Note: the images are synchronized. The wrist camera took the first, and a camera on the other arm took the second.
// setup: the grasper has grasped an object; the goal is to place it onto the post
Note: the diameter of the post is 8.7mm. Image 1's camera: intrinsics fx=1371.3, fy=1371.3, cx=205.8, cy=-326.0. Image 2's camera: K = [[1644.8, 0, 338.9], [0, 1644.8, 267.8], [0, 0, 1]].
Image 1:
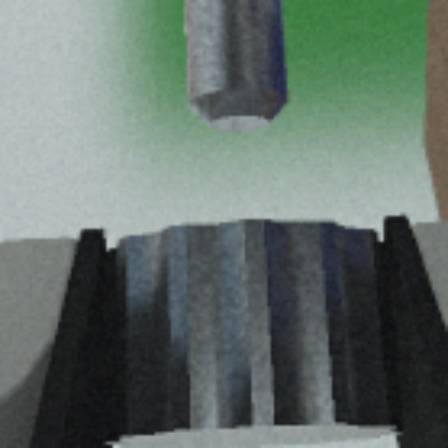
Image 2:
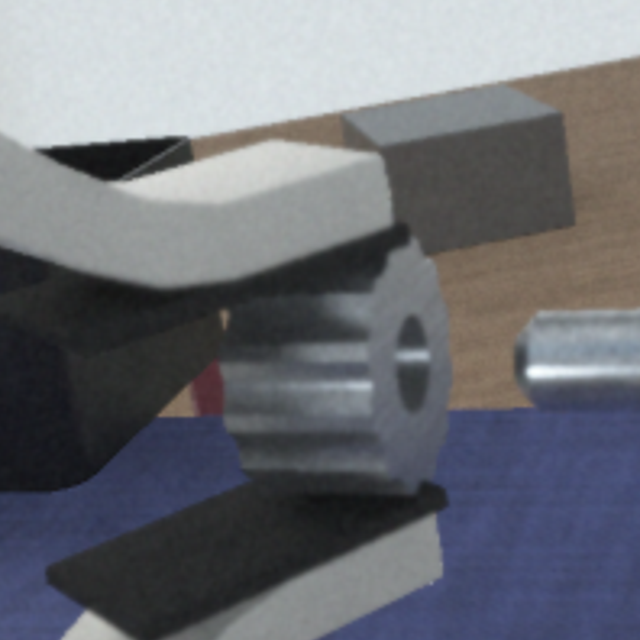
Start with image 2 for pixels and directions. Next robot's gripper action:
It's lined up and straight, so slide it straight on.
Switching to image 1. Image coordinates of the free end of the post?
(239, 123)
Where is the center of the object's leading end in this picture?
(244, 247)
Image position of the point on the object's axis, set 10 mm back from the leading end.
(251, 384)
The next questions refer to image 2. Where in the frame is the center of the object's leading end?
(413, 364)
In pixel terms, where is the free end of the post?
(521, 362)
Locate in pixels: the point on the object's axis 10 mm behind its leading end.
(309, 366)
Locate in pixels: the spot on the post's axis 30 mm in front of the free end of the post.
(211, 368)
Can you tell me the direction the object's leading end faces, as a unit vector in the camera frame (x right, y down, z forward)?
[0.93, -0.04, -0.37]
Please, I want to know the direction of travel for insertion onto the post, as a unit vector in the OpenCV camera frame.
[0.93, -0.04, -0.37]
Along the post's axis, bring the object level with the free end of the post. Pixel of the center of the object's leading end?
(521, 362)
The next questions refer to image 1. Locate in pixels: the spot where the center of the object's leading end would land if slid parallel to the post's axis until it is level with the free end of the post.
(239, 123)
